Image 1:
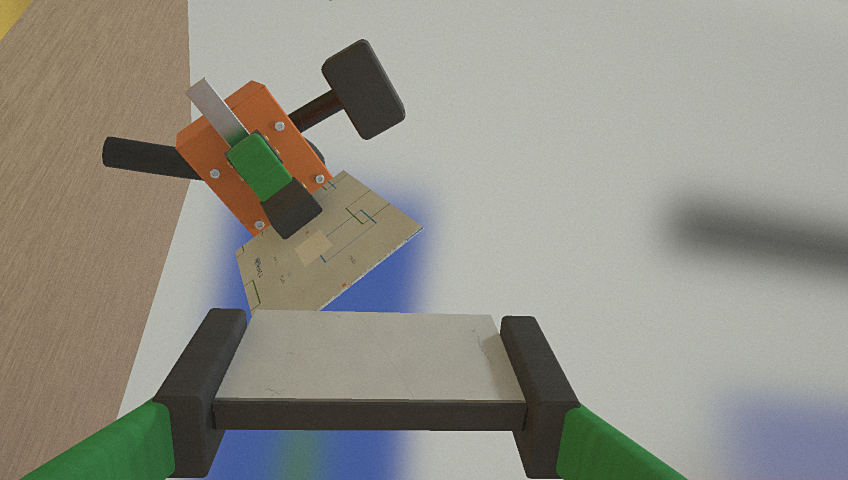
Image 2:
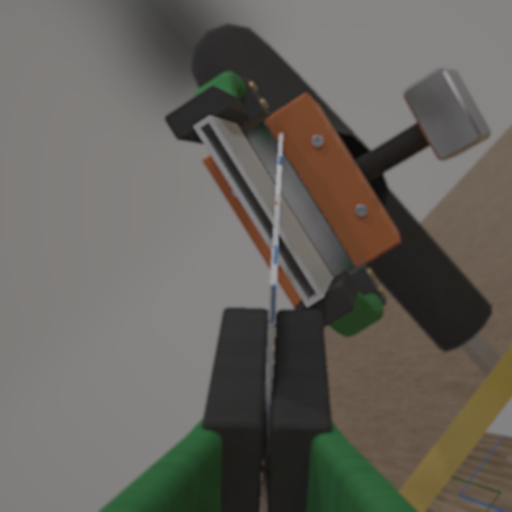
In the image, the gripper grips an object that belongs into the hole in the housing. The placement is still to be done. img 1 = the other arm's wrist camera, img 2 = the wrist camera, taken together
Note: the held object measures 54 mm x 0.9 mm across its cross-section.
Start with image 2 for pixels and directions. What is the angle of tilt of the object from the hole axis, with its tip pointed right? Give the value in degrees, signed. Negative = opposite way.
-7
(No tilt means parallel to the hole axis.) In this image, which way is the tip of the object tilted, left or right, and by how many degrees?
Left, 7 degrees
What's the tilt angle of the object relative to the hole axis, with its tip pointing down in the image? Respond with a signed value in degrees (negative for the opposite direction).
-17
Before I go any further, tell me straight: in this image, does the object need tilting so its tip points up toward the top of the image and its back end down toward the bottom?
No
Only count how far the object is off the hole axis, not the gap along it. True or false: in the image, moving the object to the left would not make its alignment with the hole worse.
True
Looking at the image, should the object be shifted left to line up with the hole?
Yes
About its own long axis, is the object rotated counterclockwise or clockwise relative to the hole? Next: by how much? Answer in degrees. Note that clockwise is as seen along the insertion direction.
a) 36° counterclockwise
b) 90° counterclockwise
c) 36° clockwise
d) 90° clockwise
c
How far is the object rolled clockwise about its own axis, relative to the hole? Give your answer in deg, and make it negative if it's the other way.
36
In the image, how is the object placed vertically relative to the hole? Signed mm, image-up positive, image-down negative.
-5.5 mm
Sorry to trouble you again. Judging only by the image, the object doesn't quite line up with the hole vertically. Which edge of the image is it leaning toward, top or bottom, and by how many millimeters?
Bottom, 5.5 mm
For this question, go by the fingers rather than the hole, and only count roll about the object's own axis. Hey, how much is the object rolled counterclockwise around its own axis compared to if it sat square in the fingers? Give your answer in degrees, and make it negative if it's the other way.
0
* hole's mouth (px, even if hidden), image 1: [375, 322]
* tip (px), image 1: [344, 289]
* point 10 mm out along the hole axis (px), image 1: [375, 304]
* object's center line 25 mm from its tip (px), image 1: [324, 259]
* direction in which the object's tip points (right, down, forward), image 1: [0.38, 0.29, -0.88]
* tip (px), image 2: [276, 235]
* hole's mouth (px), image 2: [258, 211]
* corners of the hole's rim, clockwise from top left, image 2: [200, 127], [208, 122], [317, 294], [308, 300]
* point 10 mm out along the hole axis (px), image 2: [251, 213]
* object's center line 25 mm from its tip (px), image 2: [274, 276]
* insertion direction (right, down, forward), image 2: [0.07, -0.03, 1.00]
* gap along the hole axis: 12.7 mm
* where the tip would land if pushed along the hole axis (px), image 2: [283, 231]
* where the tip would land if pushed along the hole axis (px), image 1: [341, 311]
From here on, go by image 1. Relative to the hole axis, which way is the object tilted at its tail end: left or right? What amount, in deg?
18° left
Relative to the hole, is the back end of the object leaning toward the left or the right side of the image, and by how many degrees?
Toward the left side, 18 degrees
